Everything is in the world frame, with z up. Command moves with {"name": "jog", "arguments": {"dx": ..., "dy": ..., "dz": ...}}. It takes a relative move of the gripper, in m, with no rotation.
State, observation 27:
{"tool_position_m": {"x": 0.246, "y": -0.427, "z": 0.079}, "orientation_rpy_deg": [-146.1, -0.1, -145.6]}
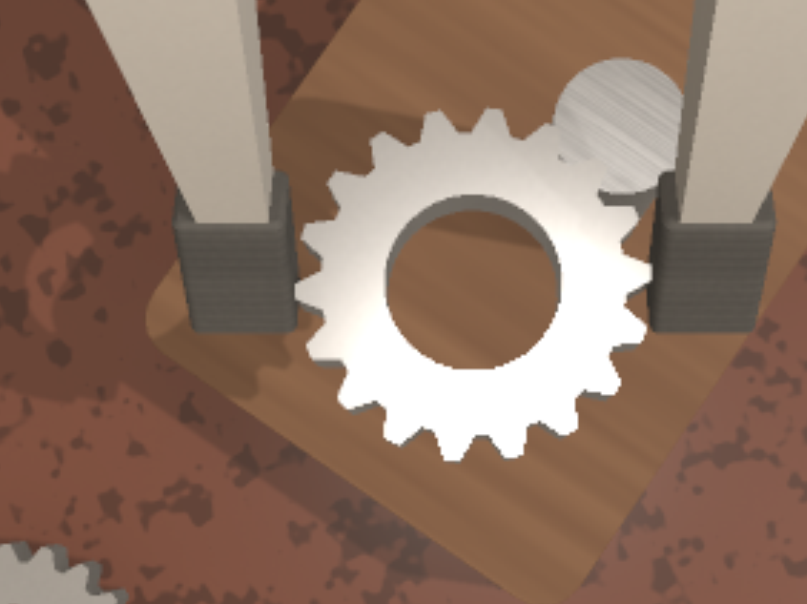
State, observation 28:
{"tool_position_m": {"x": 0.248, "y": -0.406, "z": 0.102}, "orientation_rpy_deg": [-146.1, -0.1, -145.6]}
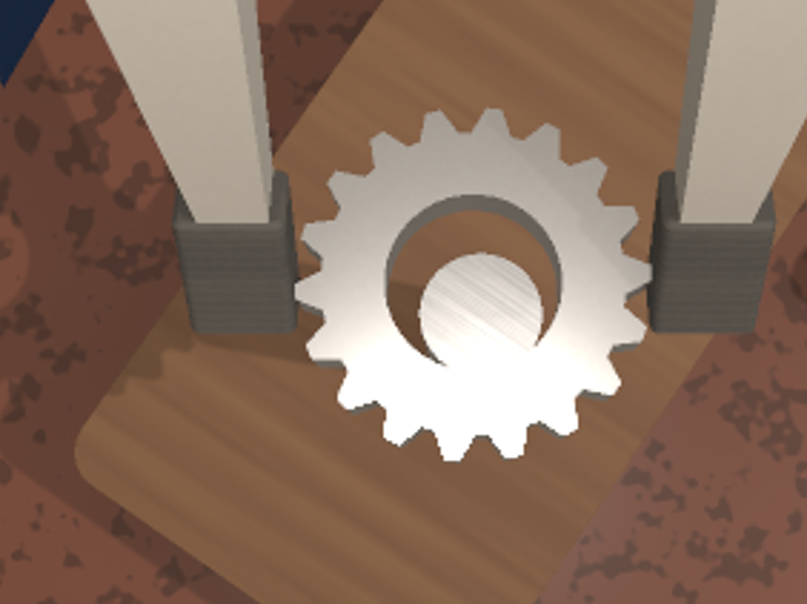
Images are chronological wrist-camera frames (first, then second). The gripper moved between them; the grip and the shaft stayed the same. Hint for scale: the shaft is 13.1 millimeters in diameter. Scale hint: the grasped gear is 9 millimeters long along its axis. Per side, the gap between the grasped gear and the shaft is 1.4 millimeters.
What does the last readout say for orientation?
[-146.1, -0.1, -145.6]
